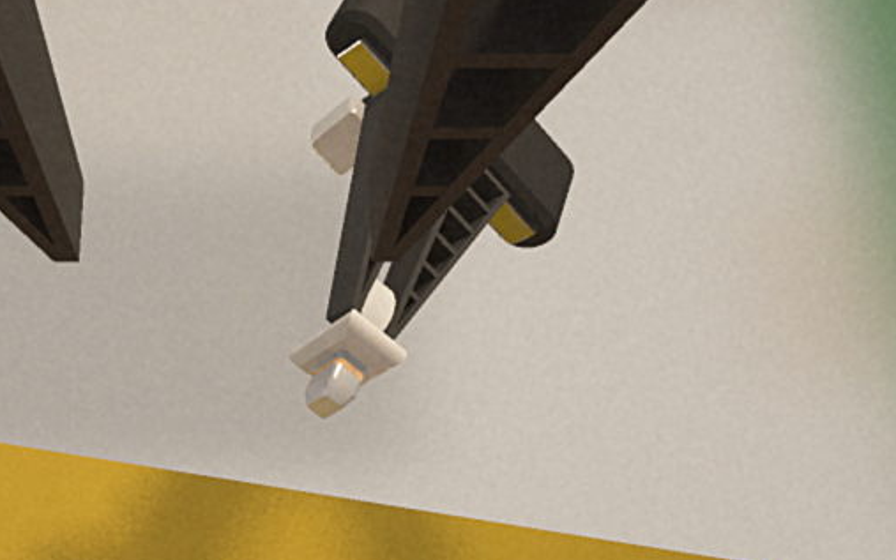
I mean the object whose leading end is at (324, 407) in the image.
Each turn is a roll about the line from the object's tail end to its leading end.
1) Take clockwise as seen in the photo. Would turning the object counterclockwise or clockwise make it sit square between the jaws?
clockwise

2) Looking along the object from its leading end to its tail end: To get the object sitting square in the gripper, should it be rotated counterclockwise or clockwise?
clockwise

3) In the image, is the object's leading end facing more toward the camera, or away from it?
toward
